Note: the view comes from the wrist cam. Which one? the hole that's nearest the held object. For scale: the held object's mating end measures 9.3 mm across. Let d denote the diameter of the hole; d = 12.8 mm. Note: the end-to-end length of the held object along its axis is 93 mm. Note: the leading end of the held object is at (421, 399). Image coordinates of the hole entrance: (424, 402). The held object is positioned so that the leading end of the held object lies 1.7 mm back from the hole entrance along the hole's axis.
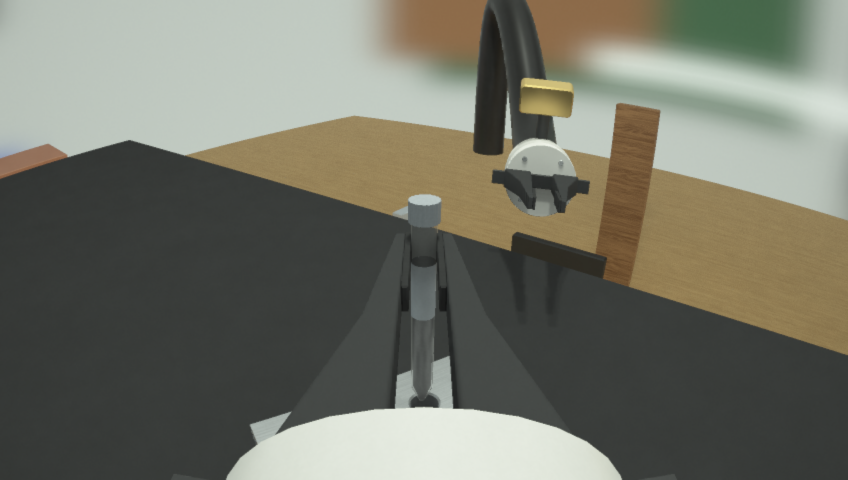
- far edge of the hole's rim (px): (424, 392)
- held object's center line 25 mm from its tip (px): (422, 356)
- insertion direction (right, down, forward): [-0.01, 0.91, 0.41]
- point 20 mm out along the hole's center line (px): (425, 368)
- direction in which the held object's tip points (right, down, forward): [-0.01, 0.91, 0.41]
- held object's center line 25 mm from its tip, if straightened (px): (422, 356)
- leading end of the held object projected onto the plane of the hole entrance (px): (421, 402)

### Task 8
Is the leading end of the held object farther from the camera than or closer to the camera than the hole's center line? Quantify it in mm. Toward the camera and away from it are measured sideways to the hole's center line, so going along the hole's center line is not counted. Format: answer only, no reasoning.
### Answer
0.3 mm farther
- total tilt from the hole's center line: 0 degrees
